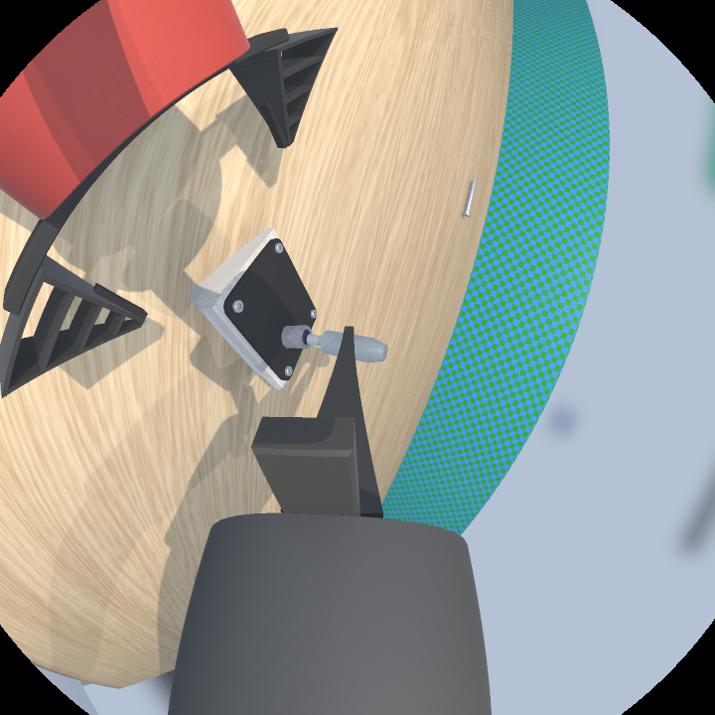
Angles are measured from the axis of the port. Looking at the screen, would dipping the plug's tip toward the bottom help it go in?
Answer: Yes
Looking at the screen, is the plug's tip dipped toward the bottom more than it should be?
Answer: No
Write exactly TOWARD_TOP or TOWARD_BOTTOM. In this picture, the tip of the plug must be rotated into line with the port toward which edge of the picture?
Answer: TOWARD_BOTTOM
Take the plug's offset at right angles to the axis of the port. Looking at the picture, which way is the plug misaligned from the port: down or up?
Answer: Down
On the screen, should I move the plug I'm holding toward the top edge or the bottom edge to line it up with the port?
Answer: top
